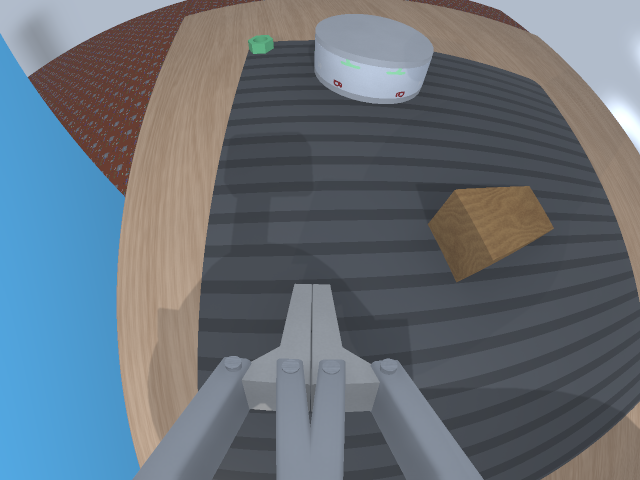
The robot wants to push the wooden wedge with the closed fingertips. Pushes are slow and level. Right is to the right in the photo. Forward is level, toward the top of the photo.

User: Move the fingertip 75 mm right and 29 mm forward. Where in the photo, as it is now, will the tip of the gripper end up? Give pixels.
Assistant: [465, 237]

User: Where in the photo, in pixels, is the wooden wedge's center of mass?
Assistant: [496, 224]

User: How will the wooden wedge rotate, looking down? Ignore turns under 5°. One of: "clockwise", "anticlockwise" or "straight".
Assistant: straight
